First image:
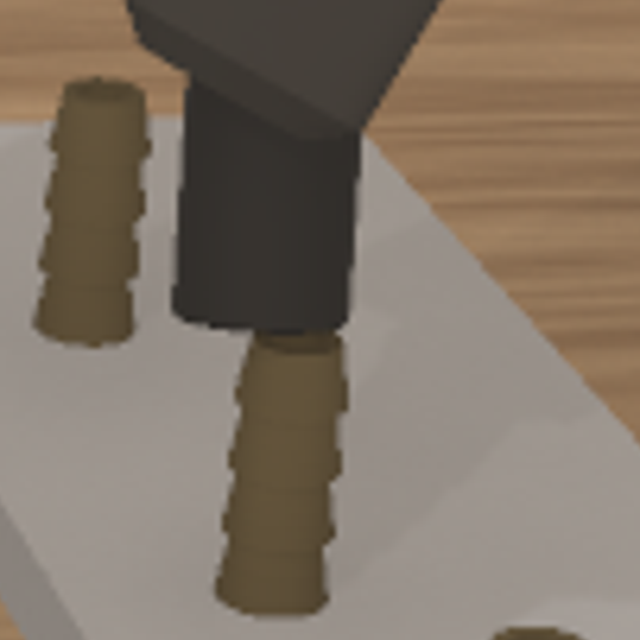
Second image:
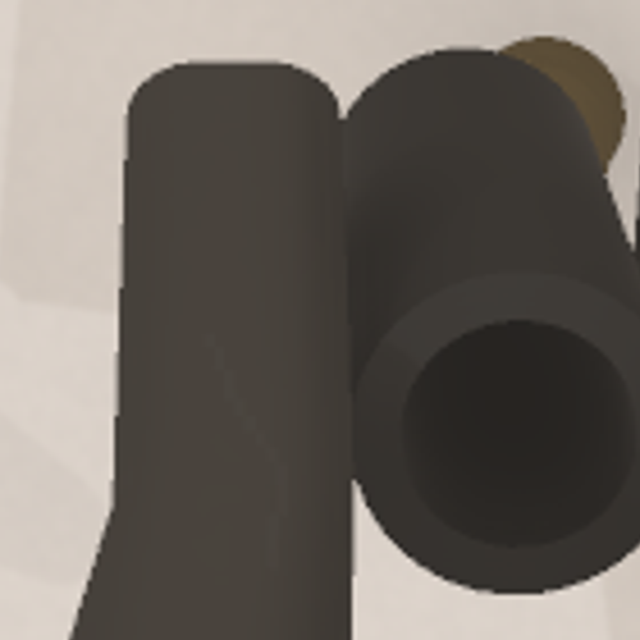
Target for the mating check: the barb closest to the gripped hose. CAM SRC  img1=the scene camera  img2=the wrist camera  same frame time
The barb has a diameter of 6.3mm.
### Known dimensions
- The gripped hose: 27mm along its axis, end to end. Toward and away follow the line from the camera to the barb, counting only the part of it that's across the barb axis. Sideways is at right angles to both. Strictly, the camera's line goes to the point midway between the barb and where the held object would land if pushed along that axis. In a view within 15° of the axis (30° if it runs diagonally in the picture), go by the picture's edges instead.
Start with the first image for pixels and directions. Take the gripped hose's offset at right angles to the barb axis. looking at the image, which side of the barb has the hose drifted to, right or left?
left
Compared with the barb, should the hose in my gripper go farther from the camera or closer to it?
It should go farther from the camera.
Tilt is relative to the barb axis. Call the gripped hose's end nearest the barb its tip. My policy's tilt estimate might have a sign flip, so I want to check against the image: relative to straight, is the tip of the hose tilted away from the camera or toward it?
The tip is tilted toward the camera.
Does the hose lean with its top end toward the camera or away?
away
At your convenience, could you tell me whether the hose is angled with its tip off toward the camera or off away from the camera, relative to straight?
Toward
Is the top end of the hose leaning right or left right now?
Left
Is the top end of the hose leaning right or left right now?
Left
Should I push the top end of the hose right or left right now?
Right
